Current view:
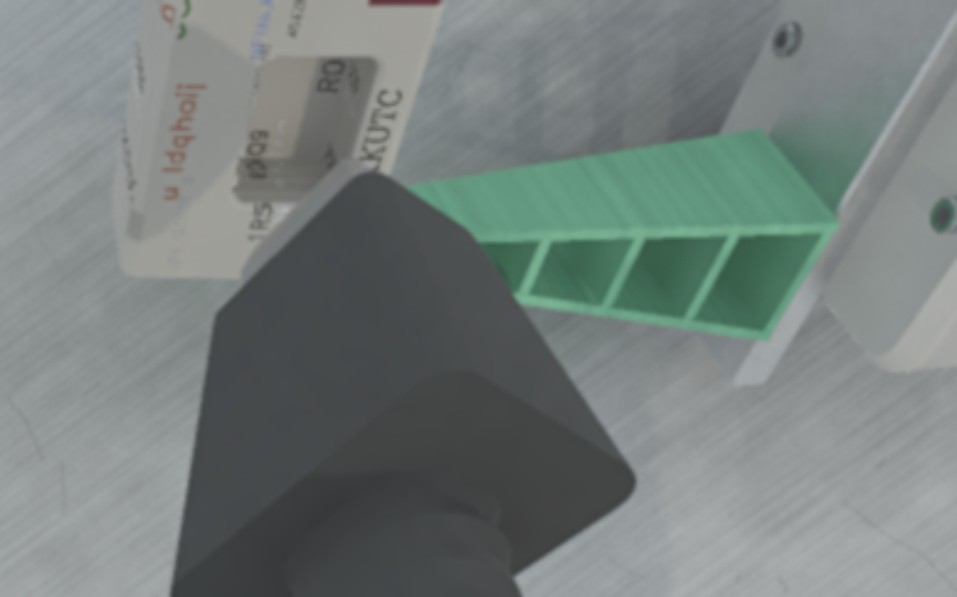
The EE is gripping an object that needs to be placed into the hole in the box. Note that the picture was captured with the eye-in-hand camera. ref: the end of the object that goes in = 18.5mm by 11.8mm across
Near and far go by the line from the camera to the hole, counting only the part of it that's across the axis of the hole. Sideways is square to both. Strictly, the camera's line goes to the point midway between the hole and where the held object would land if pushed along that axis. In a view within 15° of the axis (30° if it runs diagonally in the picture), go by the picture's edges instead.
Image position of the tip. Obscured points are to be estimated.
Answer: (328, 223)
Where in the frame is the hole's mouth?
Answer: (304, 136)
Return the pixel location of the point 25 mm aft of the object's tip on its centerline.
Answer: (355, 367)
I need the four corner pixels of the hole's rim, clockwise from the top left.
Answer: (267, 58), (382, 59), (338, 207), (232, 206)
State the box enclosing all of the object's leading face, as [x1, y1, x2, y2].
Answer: [251, 155, 408, 287]
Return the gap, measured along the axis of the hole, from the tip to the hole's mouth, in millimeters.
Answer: 22
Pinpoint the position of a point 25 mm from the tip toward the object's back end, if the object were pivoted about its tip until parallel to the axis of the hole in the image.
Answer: (365, 368)
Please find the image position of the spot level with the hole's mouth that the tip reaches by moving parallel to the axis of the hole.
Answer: (300, 117)
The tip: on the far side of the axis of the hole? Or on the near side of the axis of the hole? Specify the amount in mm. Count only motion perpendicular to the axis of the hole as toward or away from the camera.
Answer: 3 mm to the near side
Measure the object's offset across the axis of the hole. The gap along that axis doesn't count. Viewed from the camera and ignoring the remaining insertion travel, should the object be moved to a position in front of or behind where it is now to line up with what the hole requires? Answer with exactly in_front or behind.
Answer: behind
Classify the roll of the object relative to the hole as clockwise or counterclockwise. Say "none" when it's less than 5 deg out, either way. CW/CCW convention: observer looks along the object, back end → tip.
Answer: clockwise
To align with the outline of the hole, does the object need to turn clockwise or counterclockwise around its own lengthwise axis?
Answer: counterclockwise
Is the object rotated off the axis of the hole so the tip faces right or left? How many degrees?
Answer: 2 deg right
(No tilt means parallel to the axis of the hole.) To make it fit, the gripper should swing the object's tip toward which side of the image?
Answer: Left
